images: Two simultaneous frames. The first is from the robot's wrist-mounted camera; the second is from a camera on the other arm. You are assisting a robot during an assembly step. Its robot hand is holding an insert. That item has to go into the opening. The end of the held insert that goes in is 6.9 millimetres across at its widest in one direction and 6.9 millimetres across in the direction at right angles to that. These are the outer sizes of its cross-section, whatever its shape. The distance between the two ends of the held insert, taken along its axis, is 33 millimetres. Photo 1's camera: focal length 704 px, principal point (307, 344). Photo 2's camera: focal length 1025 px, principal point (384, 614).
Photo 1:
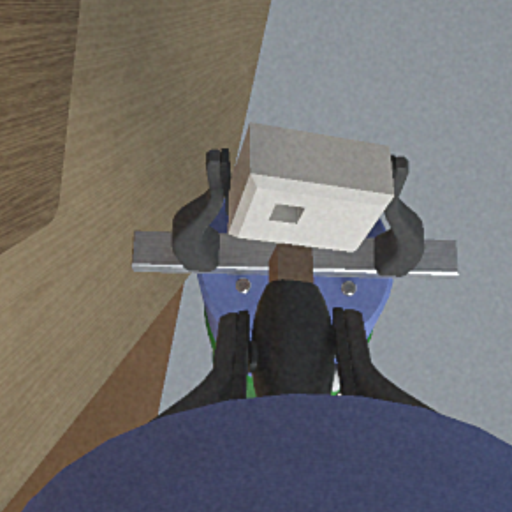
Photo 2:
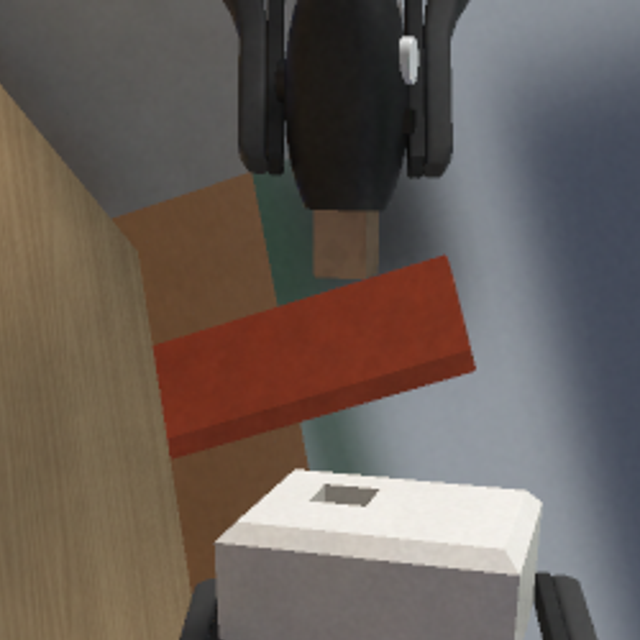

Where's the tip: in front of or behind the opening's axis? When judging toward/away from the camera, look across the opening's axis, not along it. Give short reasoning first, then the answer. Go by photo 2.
Photo 2: tip at (346, 275), opening at (344, 494)
Photo 1: tip at (290, 253), opening at (286, 213)
Let g be the gap along the axis, d the offset away from photo 2's camera, and s the offset to the right in photo 2
s ≈ 0.0 mm
In photo 2 it looks 28.6 mm out along the axis: 0.95 g + 0.31 d = 28.6
In photo 1 it looks 7.4 mm out along the axis: 0.84 g - 0.55 d + 0.01 s = 7.4
Solving: g = 23.0 mm, d = 21.7 mm
Answer: behind
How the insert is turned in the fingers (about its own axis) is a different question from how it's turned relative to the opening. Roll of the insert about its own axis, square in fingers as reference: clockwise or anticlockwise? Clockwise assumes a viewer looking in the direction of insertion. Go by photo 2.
clockwise
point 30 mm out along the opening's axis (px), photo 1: (290, 331)
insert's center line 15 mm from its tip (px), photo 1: (291, 323)
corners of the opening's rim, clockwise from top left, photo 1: (275, 203), (305, 207), (297, 224), (268, 220)
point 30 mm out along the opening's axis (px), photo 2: (346, 231)
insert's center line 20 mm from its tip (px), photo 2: (347, 105)
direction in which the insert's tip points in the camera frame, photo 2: [-0.02, 0.91, 0.41]
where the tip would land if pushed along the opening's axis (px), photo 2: (345, 447)
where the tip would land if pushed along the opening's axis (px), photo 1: (286, 155)
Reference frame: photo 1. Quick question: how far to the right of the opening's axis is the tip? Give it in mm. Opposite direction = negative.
0.4
